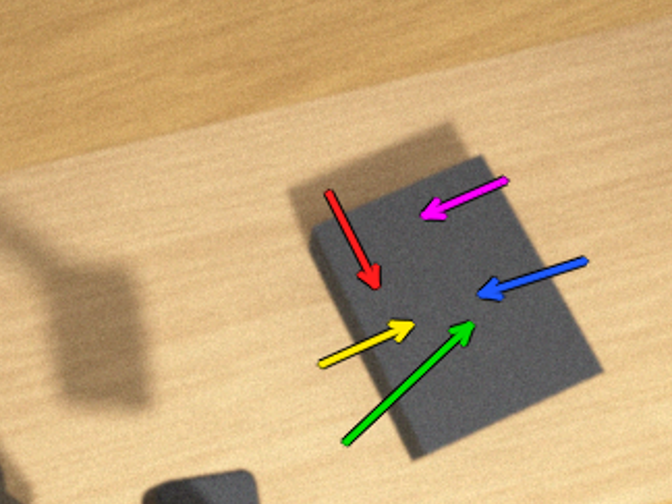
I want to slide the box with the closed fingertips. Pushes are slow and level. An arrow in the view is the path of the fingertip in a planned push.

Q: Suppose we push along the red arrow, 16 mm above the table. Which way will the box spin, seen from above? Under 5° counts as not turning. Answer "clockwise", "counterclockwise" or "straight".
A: counterclockwise
